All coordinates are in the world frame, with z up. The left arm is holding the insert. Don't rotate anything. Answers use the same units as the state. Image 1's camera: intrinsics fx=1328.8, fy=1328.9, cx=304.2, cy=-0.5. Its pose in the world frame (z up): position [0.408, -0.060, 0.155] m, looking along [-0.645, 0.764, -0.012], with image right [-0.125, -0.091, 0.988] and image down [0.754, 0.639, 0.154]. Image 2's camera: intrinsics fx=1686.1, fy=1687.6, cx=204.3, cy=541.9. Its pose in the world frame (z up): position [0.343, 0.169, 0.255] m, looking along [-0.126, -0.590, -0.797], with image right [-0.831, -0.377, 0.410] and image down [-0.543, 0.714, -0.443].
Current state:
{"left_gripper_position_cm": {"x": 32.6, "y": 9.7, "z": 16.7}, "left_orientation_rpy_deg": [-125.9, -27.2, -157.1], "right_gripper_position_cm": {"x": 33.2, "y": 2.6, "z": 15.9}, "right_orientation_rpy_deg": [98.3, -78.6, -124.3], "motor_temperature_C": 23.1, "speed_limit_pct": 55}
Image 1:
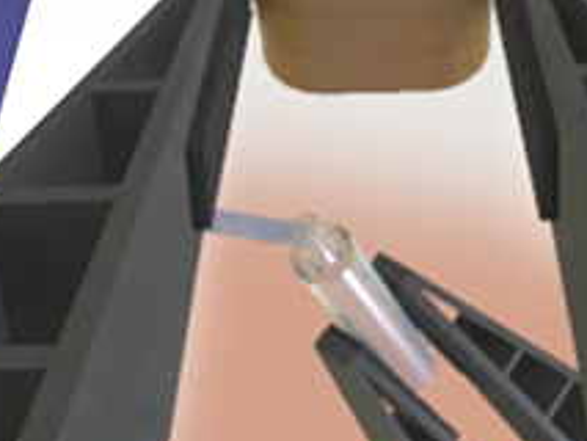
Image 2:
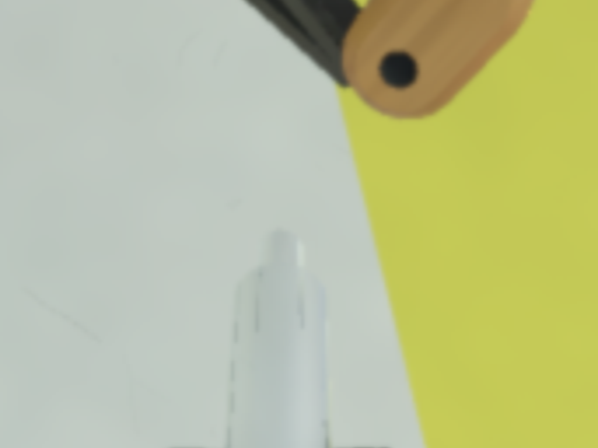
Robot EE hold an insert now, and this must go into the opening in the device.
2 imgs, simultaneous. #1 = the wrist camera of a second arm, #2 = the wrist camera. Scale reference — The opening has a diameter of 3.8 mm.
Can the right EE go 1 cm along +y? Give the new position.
{"x": 33.2, "y": 3.6, "z": 15.9}
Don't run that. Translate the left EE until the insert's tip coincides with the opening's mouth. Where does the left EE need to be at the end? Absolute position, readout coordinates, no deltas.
{"x": 32.5, "y": 6.8, "z": 16.6}
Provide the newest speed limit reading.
55%
